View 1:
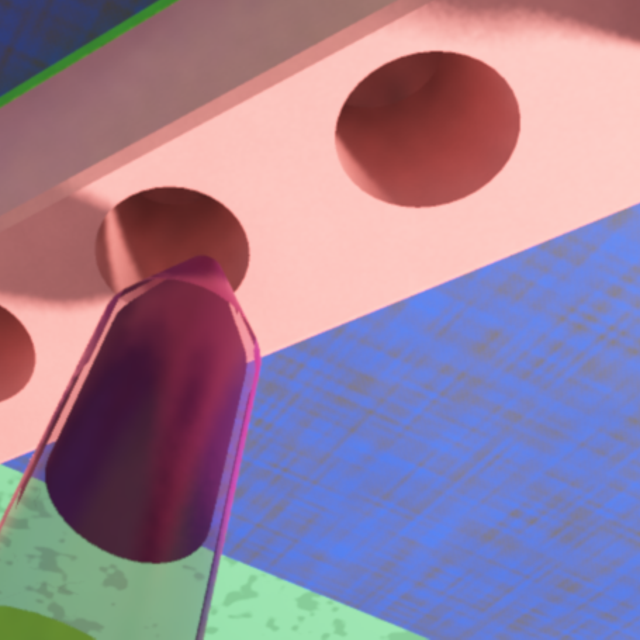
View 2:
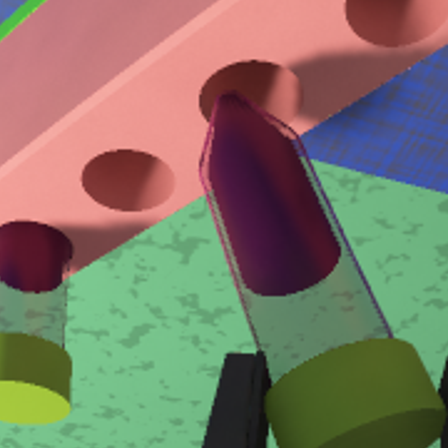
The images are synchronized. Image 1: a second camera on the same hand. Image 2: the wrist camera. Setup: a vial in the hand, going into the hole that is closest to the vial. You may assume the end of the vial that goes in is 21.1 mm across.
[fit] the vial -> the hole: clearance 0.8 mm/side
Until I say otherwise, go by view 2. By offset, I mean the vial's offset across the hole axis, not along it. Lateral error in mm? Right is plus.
-5.1 mm
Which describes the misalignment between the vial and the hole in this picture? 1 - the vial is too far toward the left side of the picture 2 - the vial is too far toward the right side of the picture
1
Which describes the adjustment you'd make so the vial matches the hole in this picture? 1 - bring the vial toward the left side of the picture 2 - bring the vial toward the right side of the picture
2
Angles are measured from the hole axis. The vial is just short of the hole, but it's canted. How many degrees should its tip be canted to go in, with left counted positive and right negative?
-11.3°
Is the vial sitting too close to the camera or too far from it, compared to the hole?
Too close
